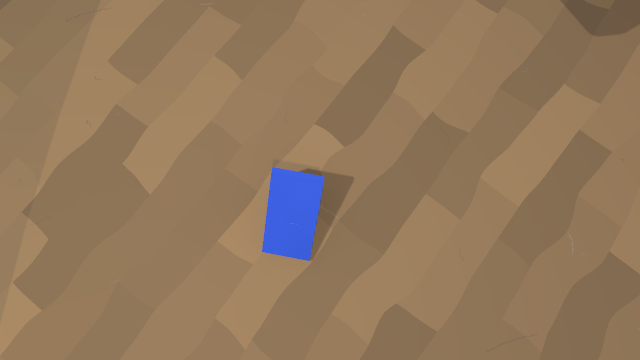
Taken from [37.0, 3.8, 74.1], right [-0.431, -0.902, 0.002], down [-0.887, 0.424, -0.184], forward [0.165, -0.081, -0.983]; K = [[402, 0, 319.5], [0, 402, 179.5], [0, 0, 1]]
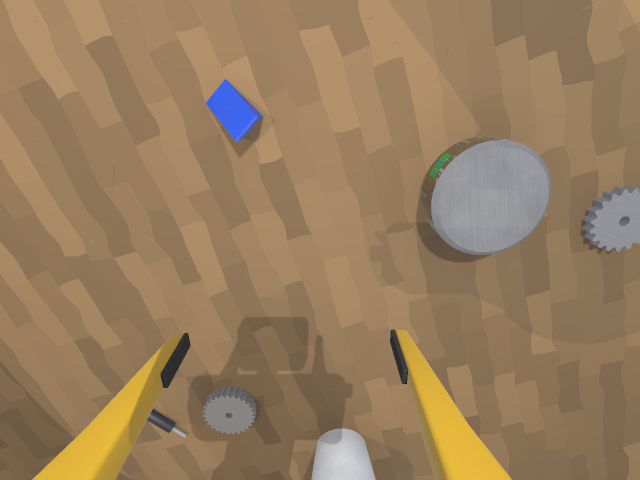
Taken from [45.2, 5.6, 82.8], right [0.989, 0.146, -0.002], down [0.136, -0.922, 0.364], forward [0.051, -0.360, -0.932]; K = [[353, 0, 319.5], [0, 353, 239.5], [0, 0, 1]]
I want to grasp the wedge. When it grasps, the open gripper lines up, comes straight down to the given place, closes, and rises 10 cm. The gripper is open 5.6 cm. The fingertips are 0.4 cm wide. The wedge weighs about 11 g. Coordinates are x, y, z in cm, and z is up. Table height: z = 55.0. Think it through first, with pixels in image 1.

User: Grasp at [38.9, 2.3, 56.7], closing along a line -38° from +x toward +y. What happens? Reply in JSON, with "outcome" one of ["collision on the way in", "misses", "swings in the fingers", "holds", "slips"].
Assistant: Open fingertips: [318, 263] and [345, 138]
Their height above the table: 1.7 cm
Way in: clear.
Between the pads: nothing. They close 0.3 cm to the side of it.
Answer: {"outcome": "misses"}
